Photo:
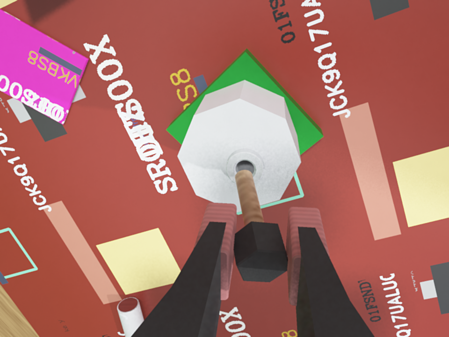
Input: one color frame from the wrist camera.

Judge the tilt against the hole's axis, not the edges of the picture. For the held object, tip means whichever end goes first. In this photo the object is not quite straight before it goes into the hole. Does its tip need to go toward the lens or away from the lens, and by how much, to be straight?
Away from the lens, 14°

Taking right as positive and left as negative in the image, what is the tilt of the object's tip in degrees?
-14°

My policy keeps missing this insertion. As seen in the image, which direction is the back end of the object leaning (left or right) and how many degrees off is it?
Right, 14 degrees

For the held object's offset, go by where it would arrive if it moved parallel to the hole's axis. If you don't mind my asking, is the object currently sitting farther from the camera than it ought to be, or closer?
closer

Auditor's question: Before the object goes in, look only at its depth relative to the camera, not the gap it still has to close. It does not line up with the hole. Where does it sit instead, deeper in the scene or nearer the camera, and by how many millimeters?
Nearer the camera, 0.9 mm

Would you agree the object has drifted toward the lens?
Yes
